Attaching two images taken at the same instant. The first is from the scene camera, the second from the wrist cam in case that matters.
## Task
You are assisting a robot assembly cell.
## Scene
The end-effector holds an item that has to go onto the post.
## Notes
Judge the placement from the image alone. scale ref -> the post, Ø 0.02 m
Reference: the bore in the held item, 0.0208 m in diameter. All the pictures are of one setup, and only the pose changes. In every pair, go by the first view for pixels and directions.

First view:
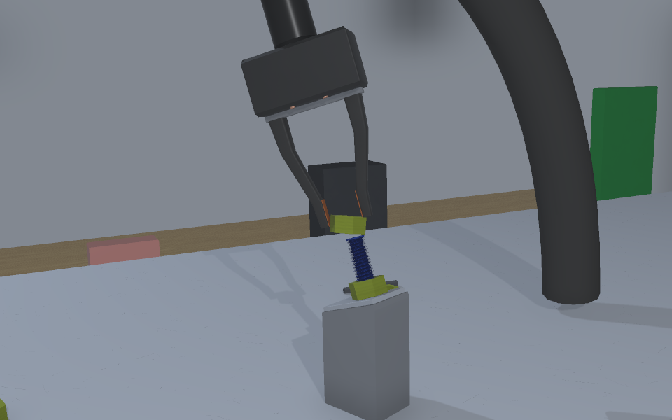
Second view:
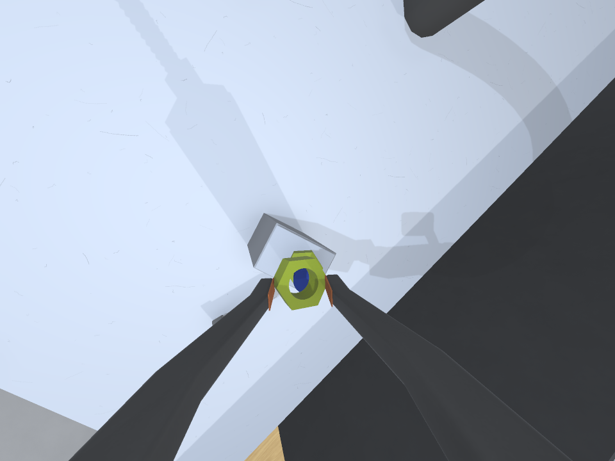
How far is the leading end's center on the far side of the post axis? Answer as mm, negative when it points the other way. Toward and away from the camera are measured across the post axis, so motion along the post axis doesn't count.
5.8
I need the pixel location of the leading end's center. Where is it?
(347, 232)
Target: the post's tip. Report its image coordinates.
(354, 237)
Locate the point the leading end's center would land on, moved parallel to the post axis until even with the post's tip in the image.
(348, 238)

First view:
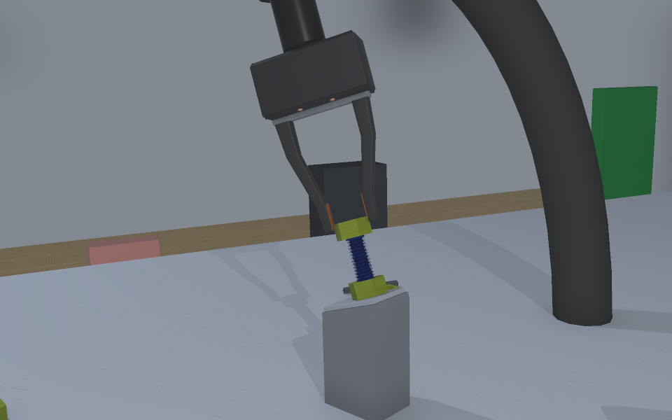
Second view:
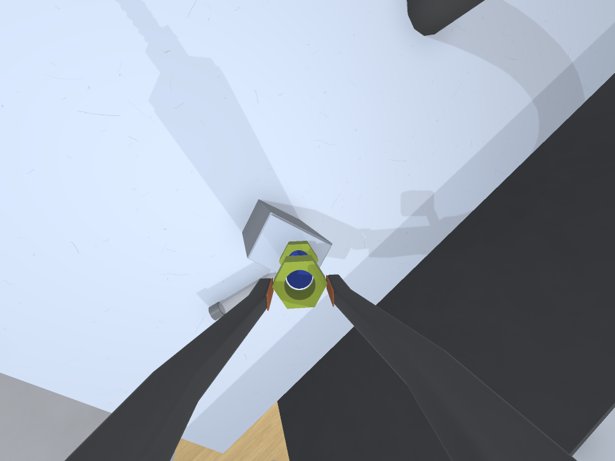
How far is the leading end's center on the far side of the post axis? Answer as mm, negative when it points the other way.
0.0
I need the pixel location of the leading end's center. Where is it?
(354, 237)
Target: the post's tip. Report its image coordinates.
(354, 237)
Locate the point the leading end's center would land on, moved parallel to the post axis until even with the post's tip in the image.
(354, 237)

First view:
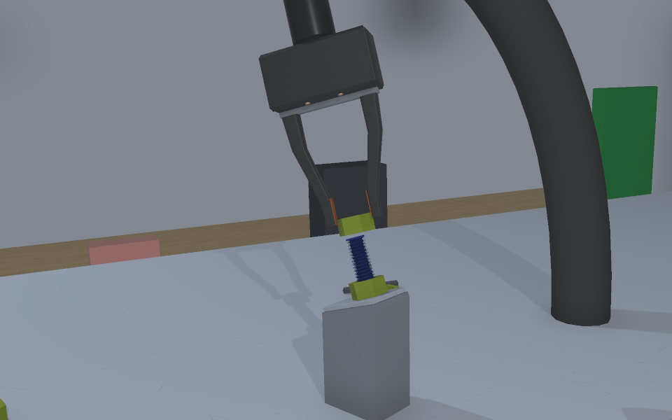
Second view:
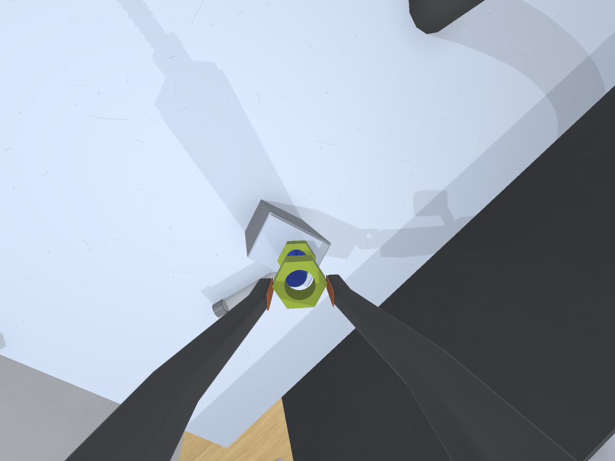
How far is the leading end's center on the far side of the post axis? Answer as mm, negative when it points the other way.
-0.9
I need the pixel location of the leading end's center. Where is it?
(357, 232)
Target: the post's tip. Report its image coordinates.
(354, 237)
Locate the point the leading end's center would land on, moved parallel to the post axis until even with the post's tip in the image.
(358, 236)

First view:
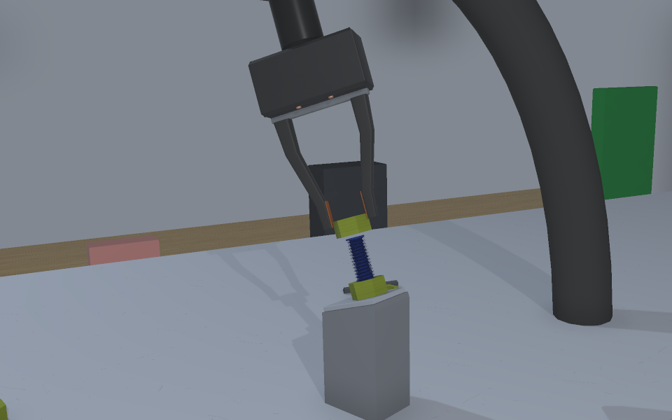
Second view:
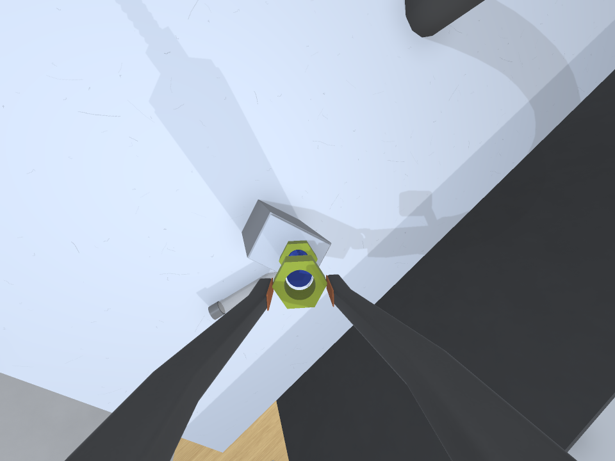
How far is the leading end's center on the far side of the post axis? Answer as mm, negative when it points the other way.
0.0
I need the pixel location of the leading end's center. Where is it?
(354, 234)
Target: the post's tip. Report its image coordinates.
(354, 237)
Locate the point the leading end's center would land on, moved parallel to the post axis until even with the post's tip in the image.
(354, 237)

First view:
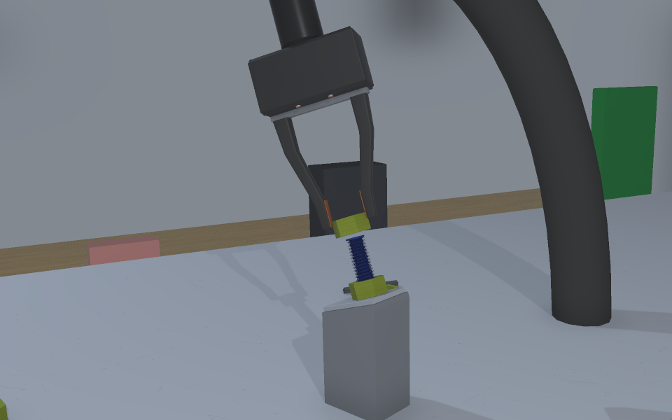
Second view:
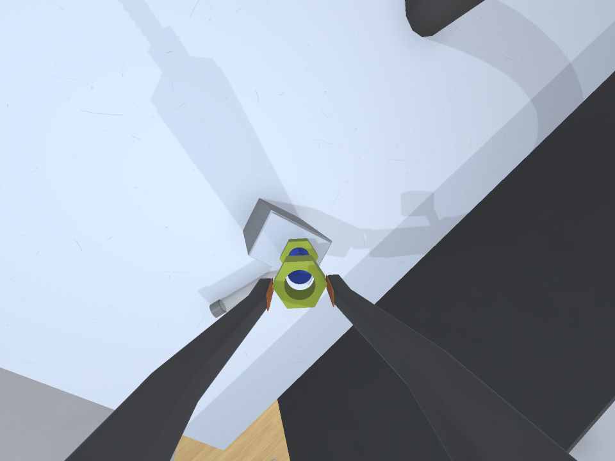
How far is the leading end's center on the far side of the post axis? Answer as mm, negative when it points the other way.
-1.9
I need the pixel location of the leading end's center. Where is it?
(353, 233)
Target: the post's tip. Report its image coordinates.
(354, 237)
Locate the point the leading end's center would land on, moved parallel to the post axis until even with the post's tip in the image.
(354, 237)
